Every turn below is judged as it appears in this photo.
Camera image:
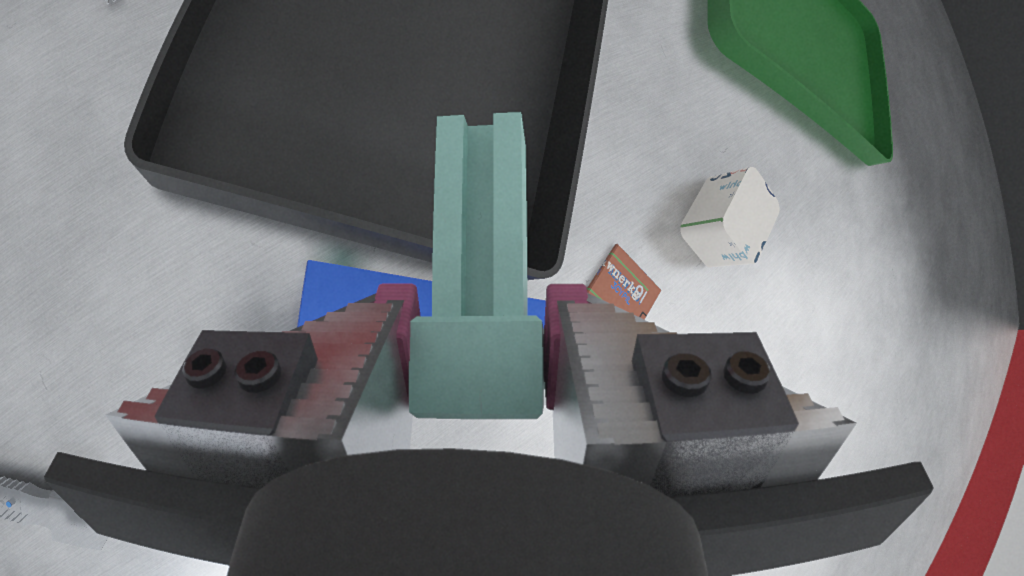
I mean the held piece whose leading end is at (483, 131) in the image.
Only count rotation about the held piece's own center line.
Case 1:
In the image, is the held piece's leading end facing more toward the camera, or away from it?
Away

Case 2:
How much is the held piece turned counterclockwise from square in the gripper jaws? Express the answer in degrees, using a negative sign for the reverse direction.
4.6
